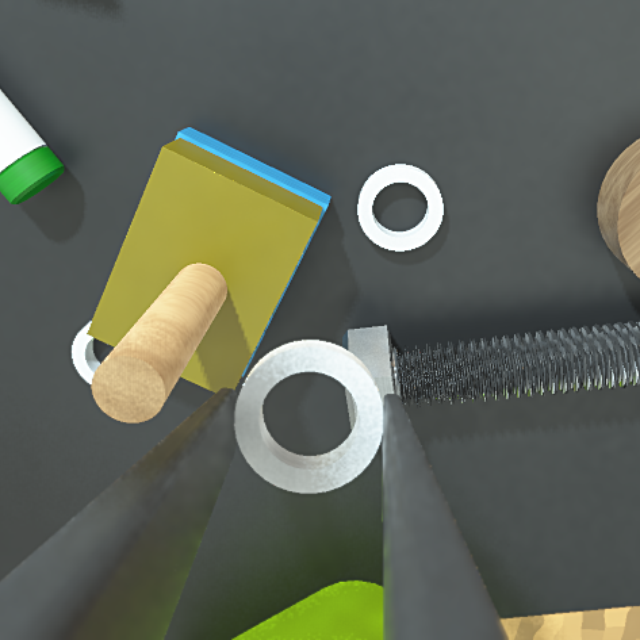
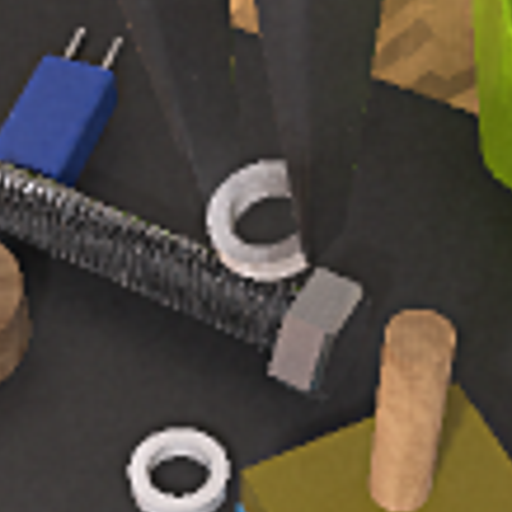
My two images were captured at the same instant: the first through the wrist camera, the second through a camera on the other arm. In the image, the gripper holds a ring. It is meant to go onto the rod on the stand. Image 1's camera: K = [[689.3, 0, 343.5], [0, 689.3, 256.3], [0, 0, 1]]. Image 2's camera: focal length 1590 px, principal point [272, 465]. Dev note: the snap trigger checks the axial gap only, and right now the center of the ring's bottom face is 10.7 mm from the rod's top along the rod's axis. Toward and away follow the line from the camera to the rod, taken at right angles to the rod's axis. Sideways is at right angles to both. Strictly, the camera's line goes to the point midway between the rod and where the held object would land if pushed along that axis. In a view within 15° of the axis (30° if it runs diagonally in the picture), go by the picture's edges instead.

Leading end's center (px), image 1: [310, 409]
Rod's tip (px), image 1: [128, 390]
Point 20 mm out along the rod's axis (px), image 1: [87, 446]
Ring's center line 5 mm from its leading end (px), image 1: [309, 418]
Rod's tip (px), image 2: [420, 336]
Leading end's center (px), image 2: [272, 228]
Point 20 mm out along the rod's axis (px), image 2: [428, 274]
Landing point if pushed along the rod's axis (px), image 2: [272, 261]
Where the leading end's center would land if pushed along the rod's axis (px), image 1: [315, 381]
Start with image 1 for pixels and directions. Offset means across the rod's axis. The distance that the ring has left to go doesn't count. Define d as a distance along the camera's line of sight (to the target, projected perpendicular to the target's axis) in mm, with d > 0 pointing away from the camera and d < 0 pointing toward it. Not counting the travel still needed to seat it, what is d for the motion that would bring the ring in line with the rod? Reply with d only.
18
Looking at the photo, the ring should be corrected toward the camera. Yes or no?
No
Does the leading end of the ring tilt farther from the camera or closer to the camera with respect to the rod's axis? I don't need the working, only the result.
Farther
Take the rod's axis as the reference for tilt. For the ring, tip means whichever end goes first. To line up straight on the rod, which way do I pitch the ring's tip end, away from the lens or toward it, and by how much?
Toward the lens, 14°
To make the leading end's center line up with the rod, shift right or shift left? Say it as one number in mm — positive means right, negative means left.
-33
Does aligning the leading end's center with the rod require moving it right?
No
